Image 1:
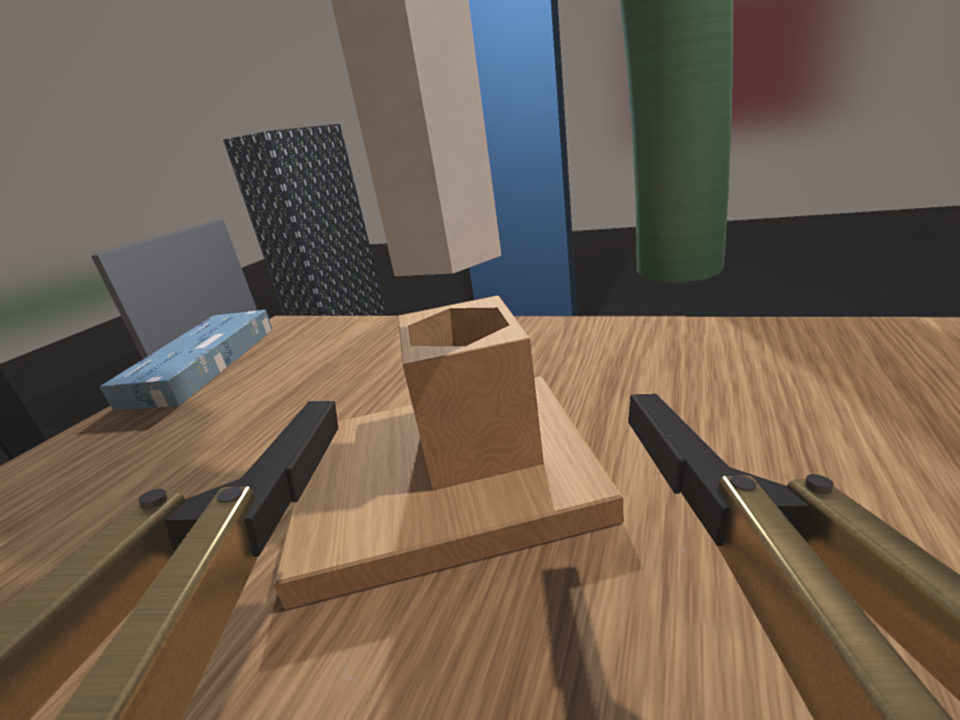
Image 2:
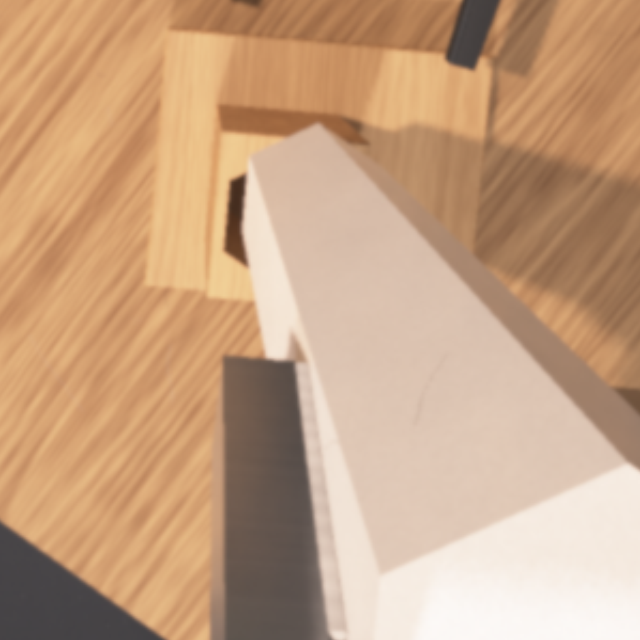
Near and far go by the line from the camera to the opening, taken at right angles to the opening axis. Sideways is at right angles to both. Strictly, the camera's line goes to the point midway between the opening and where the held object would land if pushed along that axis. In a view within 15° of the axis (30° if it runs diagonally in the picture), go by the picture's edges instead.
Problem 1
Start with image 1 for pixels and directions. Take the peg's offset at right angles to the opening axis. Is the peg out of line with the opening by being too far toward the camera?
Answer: Yes
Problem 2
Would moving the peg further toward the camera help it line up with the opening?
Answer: No
